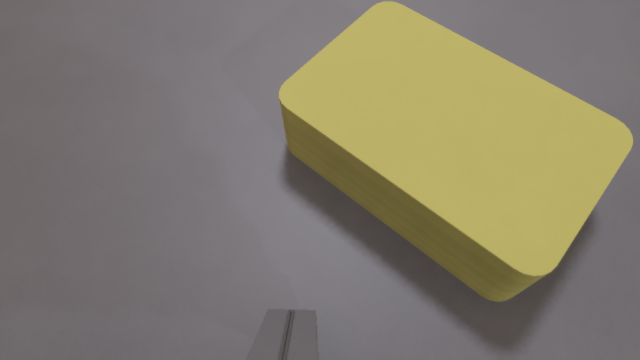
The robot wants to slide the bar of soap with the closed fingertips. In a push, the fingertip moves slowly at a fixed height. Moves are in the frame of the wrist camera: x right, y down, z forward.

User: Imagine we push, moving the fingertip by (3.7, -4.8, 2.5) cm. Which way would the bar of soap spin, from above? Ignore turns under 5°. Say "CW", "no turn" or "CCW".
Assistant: CW

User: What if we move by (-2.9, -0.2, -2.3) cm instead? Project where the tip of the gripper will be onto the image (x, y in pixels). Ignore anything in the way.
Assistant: (130, 358)

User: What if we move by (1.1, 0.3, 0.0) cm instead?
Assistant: (337, 341)
